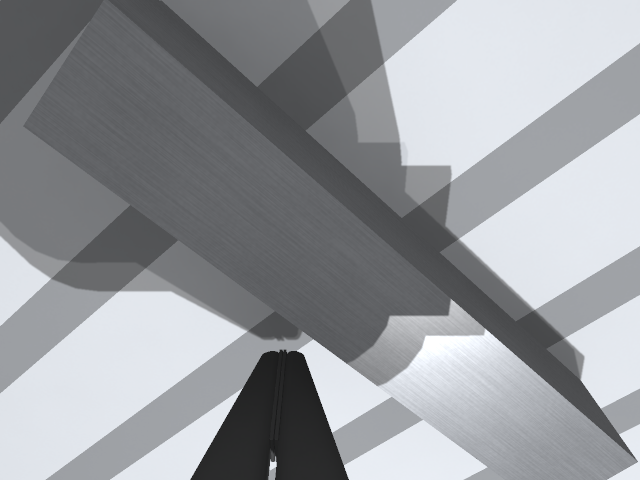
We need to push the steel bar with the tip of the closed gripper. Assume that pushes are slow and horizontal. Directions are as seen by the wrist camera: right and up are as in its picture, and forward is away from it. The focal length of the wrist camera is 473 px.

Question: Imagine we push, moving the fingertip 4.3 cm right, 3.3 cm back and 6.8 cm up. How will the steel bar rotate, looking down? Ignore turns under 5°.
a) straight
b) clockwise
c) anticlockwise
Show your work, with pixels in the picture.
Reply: The push goes from [283, 359] to [477, 71].
In the picture, it goes mostly up.
The center of mass is at [380, 288]. Projected to the push's height, it's at [377, 276].
The push's line passes left of the center of mass.
Pushing up, left of the center of mass, turns it clockwise.
Answer: b
